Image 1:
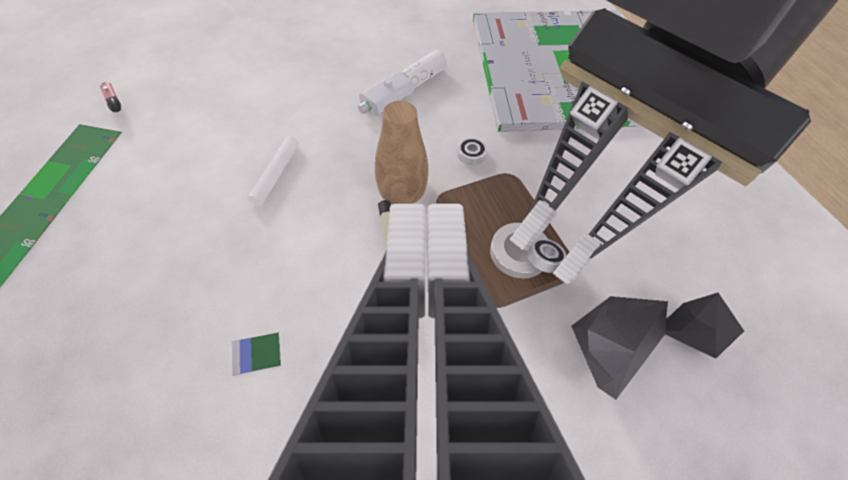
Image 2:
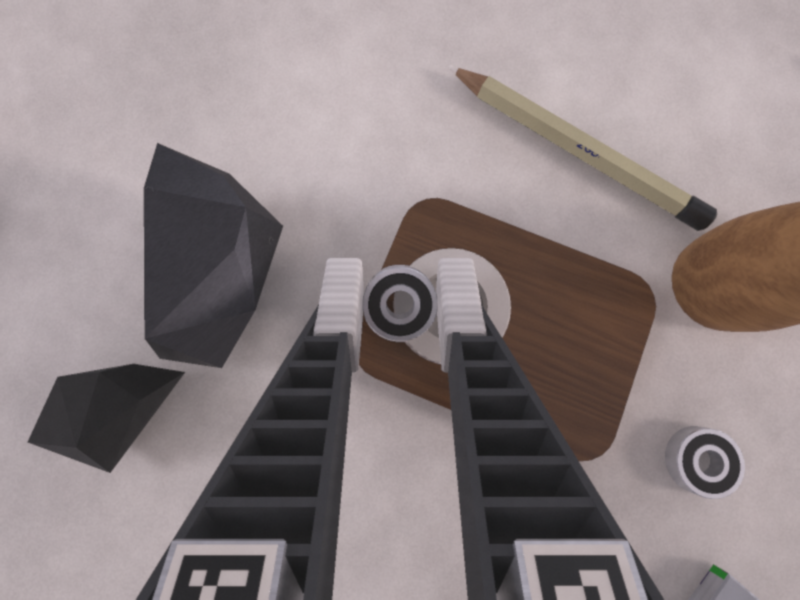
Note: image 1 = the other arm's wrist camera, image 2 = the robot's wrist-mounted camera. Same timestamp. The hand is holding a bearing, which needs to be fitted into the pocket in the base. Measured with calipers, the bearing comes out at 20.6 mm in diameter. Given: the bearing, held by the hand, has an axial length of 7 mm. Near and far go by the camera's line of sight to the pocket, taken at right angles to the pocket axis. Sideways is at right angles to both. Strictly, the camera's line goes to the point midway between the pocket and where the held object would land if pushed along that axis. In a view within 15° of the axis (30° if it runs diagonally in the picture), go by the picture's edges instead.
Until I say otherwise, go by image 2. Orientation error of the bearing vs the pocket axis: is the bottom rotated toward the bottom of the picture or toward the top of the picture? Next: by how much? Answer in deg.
up, 18.6°
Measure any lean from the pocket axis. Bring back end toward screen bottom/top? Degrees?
Toward screen top, 18.6°
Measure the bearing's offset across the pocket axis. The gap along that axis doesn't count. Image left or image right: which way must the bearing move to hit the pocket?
Image right
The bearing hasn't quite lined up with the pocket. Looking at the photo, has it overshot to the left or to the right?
It has overshot to the left.
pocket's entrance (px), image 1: x=521, y=246
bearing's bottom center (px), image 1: x=544, y=259
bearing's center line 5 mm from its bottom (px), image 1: x=548, y=252
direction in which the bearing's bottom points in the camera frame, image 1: [-0.23, 0.71, 0.67]
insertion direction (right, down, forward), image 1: [-0.03, 0.53, 0.85]
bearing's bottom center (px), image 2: x=399, y=300
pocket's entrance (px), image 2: x=452, y=305
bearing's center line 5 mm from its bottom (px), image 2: x=400, y=303
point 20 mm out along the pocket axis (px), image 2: x=461, y=293
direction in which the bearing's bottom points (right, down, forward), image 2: [-0.02, -0.17, 0.99]
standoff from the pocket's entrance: 5.0 mm
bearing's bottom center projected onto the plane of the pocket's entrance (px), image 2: x=399, y=303
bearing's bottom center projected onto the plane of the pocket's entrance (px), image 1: x=542, y=263
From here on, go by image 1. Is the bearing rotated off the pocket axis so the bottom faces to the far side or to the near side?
near side
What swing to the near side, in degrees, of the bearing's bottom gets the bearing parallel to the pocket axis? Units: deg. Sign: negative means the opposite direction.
-18.0
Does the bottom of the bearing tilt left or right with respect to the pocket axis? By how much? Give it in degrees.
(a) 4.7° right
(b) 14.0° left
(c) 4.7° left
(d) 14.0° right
c
